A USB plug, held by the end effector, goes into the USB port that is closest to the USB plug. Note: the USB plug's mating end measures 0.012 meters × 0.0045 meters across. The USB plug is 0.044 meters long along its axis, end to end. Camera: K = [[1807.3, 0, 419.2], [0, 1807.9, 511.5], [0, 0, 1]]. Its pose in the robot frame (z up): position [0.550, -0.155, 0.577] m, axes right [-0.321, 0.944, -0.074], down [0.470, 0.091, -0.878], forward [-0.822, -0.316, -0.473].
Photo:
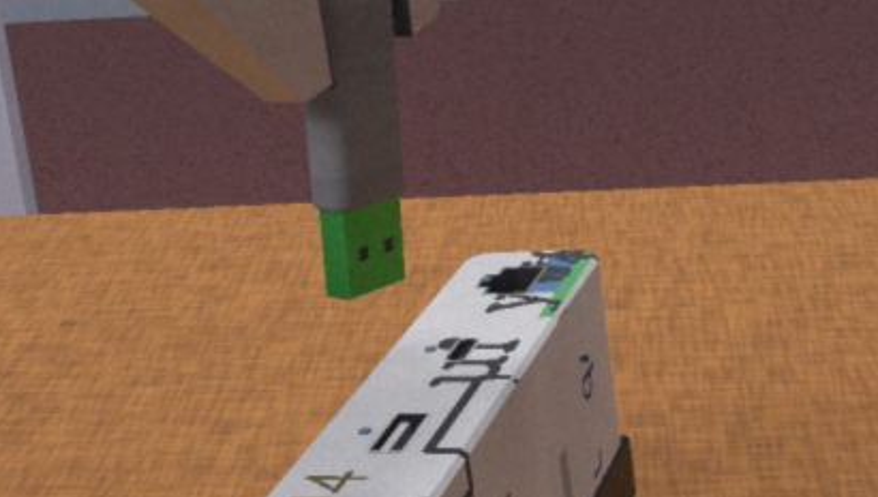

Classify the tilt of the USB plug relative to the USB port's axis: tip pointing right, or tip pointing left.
Left

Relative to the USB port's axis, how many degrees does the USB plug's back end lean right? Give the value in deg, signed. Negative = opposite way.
5

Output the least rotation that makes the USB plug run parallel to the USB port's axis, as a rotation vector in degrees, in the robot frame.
[3, 7, 1]

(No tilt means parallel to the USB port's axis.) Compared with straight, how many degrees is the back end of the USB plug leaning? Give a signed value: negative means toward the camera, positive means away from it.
+5°

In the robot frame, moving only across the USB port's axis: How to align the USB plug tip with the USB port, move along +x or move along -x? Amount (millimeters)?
2.5 mm -x

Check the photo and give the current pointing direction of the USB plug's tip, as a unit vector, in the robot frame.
[0.12, 0.03, -0.99]

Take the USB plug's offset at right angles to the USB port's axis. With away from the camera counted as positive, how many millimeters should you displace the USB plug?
2.3 mm

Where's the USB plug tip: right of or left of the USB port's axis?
Left

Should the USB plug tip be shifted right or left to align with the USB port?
Right

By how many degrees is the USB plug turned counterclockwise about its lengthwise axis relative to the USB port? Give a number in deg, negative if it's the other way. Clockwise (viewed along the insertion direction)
-18

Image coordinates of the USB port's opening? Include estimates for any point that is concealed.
(399, 432)

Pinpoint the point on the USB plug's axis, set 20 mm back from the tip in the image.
(354, 141)

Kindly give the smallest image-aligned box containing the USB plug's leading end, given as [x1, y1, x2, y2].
[325, 277, 406, 301]

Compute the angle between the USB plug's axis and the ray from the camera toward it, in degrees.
76

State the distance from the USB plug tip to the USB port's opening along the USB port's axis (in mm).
22.9

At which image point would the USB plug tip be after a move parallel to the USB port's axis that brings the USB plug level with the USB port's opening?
(393, 440)

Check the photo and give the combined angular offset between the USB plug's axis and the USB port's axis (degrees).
7
